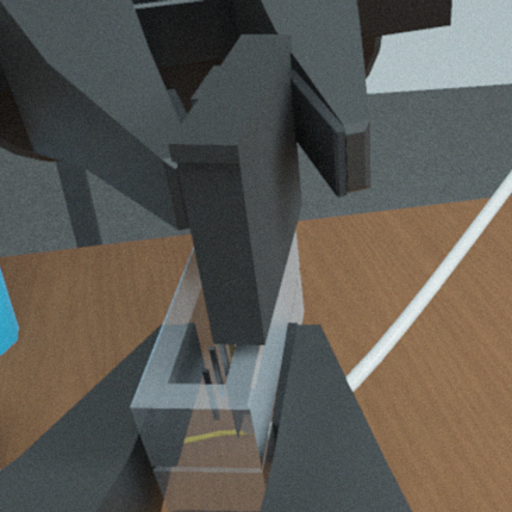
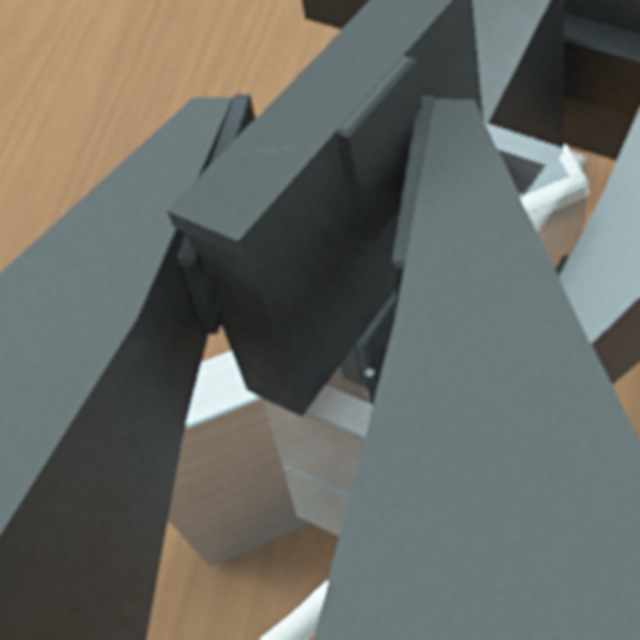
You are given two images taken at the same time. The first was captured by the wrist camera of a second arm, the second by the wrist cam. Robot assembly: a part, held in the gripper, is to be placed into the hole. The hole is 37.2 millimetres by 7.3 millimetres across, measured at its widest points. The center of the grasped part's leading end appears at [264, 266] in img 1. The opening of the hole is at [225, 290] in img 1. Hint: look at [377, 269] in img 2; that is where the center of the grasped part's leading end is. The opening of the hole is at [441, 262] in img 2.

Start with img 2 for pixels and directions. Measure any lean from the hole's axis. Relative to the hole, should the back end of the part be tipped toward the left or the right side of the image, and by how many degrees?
Toward the right side, 2 degrees

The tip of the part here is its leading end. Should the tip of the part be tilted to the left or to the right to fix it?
The tip should be tilted to the left.
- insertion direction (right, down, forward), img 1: [0.00, 0.75, 0.66]
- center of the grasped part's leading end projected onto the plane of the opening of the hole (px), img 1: [265, 272]

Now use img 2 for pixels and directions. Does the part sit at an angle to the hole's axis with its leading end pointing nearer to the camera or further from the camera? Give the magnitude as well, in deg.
2° further

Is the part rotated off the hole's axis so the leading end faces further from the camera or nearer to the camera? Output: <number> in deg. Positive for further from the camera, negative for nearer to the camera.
+2
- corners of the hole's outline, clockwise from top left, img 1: [225, 220], [269, 220], [225, 384], [167, 383]

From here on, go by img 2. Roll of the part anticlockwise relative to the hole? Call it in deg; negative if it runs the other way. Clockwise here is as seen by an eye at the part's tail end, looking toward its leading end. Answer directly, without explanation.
-1

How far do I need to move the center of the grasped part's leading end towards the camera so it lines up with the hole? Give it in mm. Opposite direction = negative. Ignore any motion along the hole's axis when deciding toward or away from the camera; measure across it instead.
-0.6

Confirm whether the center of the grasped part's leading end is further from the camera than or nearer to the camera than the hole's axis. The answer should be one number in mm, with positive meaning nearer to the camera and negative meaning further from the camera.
+0.6
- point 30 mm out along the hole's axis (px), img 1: [185, 90]
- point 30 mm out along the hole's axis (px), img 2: [419, 47]
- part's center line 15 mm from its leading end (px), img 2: [358, 175]

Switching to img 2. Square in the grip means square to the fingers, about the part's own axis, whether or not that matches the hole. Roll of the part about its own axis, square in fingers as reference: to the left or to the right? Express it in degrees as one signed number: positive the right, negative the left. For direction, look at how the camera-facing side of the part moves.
-26

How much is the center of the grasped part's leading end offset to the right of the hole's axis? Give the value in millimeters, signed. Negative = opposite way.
-6.8

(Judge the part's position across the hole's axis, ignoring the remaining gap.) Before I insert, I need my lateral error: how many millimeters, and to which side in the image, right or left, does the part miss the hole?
6.8 mm, left
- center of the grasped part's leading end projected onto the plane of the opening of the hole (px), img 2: [378, 276]
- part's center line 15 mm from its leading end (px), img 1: [252, 174]

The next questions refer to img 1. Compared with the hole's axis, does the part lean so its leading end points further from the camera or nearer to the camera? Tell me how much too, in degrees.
3° nearer

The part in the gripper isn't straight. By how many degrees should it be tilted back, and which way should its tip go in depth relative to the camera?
3°, tip away from the camera
